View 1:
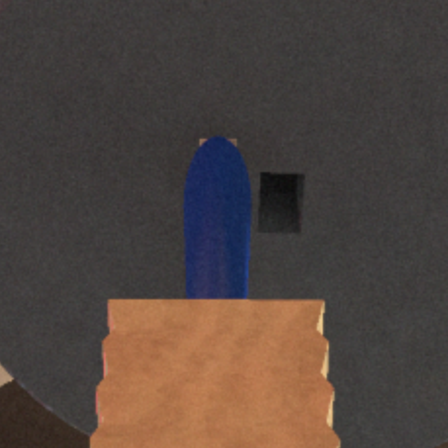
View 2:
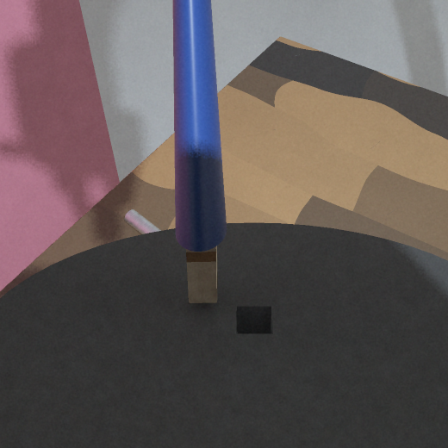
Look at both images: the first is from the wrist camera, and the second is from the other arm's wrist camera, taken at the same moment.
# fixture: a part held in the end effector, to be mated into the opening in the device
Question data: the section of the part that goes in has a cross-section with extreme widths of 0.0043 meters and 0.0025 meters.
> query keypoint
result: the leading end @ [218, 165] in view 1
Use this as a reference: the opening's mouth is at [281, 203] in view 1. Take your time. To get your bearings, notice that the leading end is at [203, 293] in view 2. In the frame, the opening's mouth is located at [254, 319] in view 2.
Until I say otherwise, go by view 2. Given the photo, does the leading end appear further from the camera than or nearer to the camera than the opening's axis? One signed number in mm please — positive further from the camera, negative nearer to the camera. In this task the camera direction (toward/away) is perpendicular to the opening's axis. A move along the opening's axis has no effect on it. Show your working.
View 2: leading end at [203, 293], opening at [254, 319]
View 1: leading end at [218, 165], opening at [281, 203]
Let g be the gap along the axis, d the offset away from view 2's camera, and s the offset to the right in view 2
s ≈ -4.5 mm
In view 2 it looks 2.4 mm out along the axis: 0.87 g + 0.49 d + 0.02 s = 2.4
In view 1 it looks -3.0 mm out along the axis: 0.48 g - 0.87 d + 0.08 s = -3.0
Solving: g = 0.9 mm, d = 3.5 mm
Answer: 3.5
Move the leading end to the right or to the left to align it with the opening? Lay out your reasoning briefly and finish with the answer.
Leading end at [203, 293], opening at [254, 319]
Gap along the axis ≈ 0.9 mm
Pushed straight in, it lands at [204, 301]
Its miss has a component of 49.7 px to the left
Scale that way ≈ 11.07 px/mm
Offset = 49.7 / 11.07 = 4.5 mm
Answer: right
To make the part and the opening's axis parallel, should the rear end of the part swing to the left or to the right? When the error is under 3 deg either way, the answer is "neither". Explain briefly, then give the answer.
Leading end at [203, 293]
20 mm back along its center line: [194, 70]
If it were straight, that would be at [196, 71]
The difference has a component of 2.3 px to the left
At about 12.4 px/mm, that's 2.3 / 12.4 = 0.2 mm
Its rear end leans asin(0.2 / 20) = 1° that way, so its leading end points to the right
Answer: neither
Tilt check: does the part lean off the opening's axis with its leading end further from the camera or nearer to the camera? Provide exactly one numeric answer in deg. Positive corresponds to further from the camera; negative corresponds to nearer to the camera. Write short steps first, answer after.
Leading end at [203, 293]
20 mm back along its center line: [194, 70]
If it were straight, that would be at [196, 71]
The difference has a component of 1.0 px further from the camera
At about 1.95 px/mm, that's 1.0 / 1.95 = 0.5 mm
Its rear end leans asin(0.5 / 20) = 1° that way, so its leading end points nearer to the camera
Answer: -1
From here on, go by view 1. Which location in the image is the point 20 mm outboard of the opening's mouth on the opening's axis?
[294, 364]
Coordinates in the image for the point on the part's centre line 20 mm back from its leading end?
[216, 316]
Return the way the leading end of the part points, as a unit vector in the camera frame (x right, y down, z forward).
[-0.02, -0.43, 0.90]
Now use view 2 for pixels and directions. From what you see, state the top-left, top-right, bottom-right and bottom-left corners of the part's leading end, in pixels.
[191, 283], [218, 282], [217, 303], [188, 303]
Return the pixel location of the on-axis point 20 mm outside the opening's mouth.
[254, 90]
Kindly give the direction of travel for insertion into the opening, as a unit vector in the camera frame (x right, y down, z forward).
[0.00, 0.92, 0.39]
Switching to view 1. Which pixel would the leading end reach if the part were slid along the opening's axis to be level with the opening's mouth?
[217, 159]
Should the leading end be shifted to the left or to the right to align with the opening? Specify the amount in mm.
right, 4.3 mm
